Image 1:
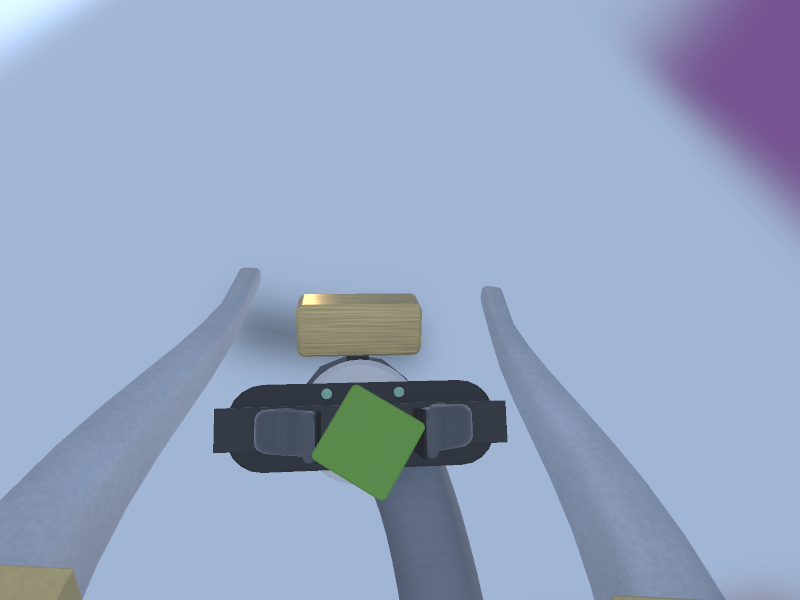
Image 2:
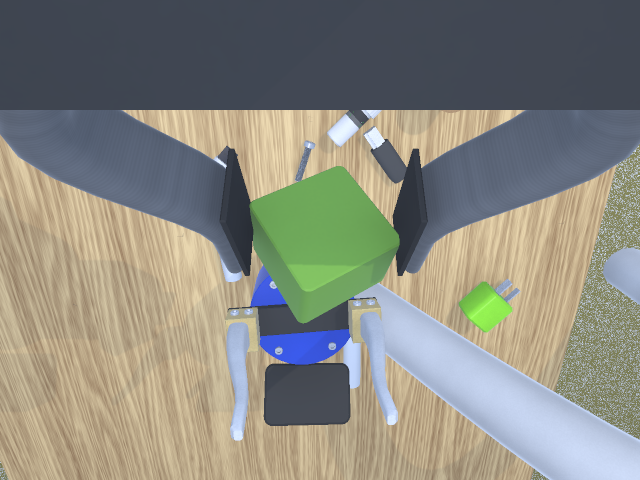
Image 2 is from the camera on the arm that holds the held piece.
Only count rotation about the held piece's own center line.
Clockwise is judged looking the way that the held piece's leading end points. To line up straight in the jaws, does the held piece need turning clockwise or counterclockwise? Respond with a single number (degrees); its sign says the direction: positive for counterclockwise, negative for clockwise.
-32
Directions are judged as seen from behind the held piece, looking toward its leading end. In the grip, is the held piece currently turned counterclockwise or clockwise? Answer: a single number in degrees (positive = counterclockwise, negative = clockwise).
32
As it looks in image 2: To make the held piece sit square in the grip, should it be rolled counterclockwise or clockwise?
Clockwise
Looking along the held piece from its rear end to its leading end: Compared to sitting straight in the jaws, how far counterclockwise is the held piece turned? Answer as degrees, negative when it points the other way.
32
